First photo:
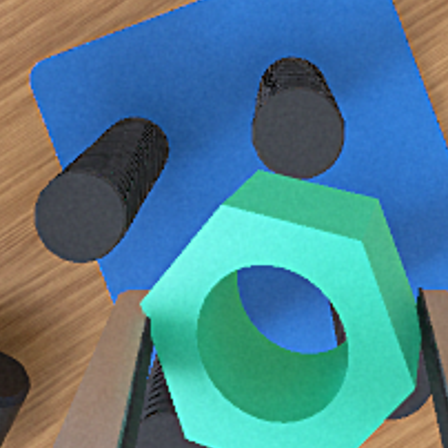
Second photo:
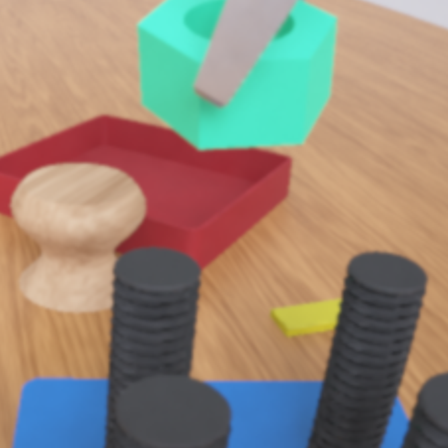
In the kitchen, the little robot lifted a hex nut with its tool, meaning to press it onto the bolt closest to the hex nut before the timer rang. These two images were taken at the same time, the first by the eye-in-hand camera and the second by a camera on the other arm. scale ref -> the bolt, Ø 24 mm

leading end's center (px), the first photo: [300, 286]
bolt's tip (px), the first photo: [298, 134]
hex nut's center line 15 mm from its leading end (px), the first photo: [279, 326]
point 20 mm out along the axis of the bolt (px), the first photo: [301, 154]
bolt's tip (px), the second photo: [157, 265]
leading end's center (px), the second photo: [237, 101]
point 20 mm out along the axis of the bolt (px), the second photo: [161, 195]
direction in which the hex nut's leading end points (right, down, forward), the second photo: [0.12, 0.77, 0.62]
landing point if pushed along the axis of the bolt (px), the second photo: [220, 280]
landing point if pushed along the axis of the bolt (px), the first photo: [294, 203]

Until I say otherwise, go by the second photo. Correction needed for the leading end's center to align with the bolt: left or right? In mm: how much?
left, 17 mm

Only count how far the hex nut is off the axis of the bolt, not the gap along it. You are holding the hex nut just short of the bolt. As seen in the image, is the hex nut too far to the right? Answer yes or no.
Yes

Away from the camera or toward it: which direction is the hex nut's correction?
Away from the camera.

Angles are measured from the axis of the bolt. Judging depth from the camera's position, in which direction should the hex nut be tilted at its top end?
Away from the camera's position

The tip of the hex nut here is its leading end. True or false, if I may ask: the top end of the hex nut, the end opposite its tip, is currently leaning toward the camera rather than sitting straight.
True

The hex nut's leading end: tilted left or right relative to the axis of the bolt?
right

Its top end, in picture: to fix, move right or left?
right
